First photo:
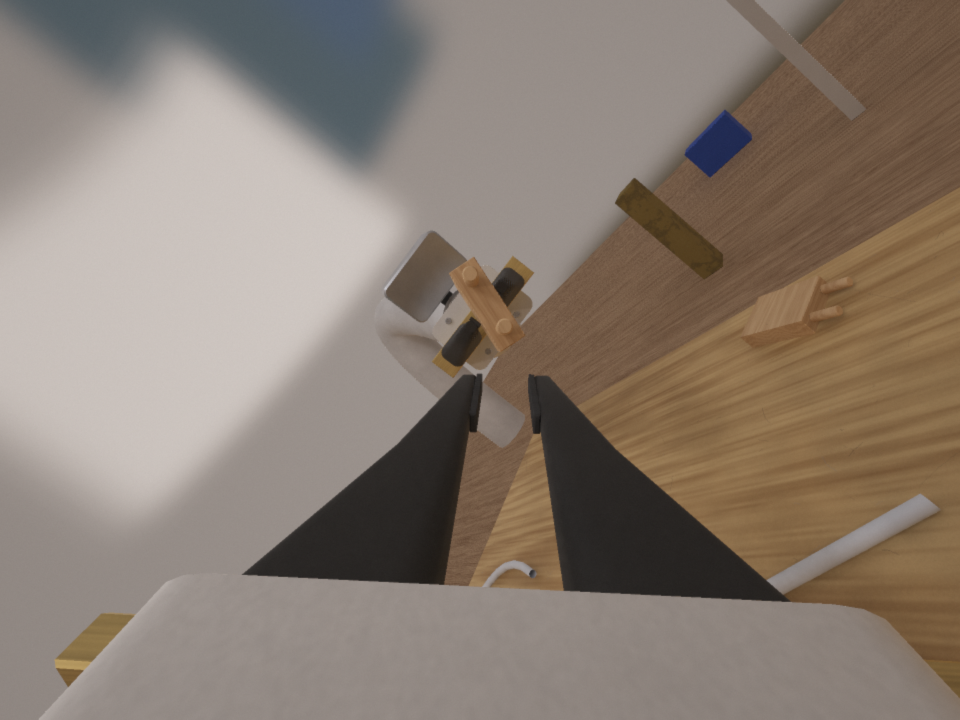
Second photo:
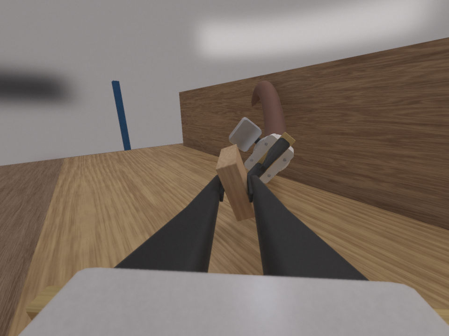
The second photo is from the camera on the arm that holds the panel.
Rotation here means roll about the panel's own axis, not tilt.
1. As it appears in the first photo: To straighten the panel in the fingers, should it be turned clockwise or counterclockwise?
Counterclockwise

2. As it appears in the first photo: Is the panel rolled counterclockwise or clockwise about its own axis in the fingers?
Clockwise

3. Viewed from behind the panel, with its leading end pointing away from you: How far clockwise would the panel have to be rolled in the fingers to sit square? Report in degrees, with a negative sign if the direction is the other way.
19

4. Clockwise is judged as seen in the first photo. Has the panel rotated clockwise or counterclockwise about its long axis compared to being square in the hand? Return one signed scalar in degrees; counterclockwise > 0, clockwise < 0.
-19
